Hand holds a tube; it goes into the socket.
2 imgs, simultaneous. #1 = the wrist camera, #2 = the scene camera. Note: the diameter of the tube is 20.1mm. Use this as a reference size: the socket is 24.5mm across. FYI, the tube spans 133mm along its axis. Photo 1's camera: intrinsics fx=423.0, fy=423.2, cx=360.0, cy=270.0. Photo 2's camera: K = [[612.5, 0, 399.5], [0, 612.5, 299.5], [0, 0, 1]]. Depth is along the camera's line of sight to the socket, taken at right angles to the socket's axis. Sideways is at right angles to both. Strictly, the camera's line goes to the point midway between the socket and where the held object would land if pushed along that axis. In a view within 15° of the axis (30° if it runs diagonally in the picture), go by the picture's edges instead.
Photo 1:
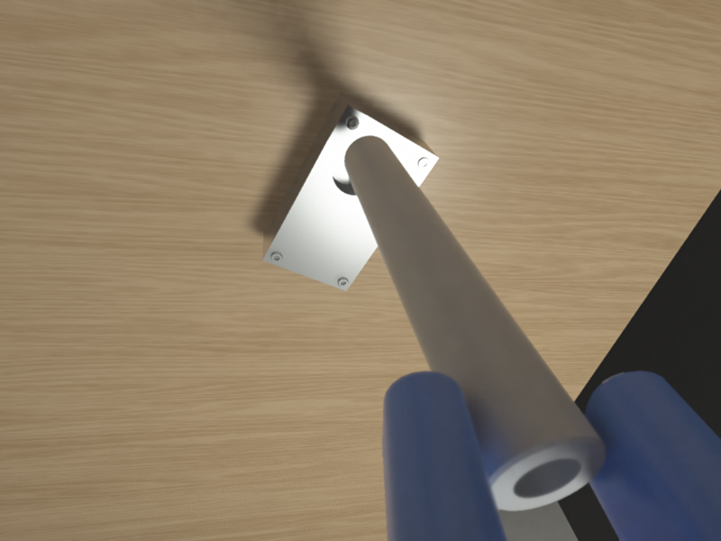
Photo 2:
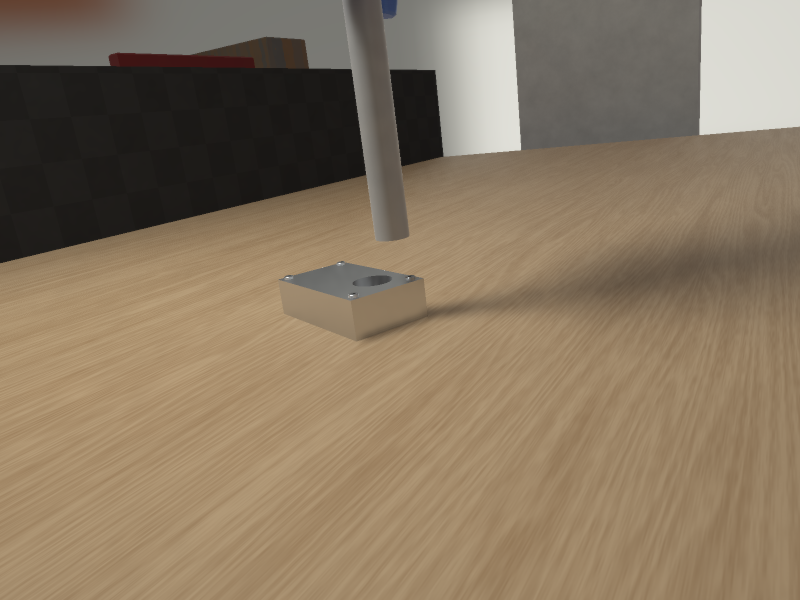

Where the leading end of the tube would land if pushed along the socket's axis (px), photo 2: (397, 280)
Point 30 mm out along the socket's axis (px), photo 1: (369, 201)
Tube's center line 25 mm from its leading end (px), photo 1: (382, 185)
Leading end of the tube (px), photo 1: (368, 159)
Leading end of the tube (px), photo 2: (392, 237)
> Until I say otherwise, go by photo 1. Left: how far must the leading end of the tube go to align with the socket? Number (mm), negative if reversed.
6.5
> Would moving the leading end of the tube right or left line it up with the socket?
Left
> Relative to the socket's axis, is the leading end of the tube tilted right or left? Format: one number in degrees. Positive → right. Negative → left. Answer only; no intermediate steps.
-1
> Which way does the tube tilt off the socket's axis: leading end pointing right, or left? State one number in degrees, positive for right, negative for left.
-1
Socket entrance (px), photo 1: (357, 172)
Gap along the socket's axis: 26.0 mm
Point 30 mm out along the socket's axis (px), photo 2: (365, 231)
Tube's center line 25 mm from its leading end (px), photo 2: (386, 194)
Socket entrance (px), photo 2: (372, 280)
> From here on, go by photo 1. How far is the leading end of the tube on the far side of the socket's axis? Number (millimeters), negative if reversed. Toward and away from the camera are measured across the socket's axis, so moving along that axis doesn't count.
-15.2
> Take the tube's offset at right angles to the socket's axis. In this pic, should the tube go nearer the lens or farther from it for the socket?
Farther
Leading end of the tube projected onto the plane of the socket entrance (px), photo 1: (357, 138)
